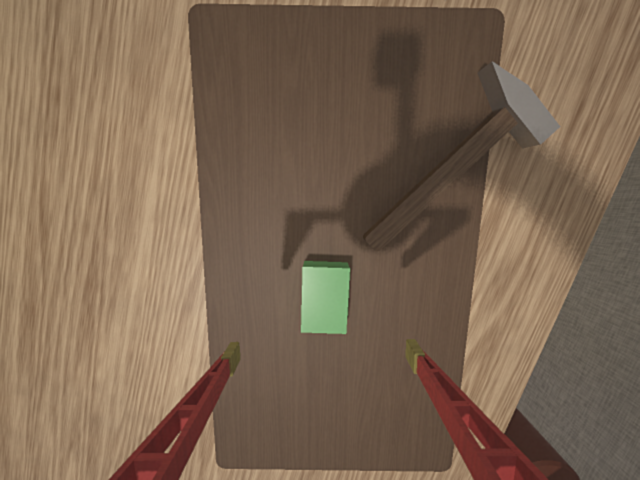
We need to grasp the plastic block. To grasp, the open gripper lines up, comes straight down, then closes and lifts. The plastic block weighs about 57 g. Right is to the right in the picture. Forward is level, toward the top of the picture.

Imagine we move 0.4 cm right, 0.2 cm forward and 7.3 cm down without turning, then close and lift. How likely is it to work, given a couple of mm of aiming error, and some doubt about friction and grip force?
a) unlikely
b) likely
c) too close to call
a

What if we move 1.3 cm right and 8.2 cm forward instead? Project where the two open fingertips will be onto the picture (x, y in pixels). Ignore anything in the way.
(255, 227) and (434, 224)

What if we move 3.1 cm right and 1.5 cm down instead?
(289, 338) and (441, 336)

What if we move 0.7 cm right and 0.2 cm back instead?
(250, 354) and (415, 351)

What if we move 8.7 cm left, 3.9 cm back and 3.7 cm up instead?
(64, 456) and (263, 453)
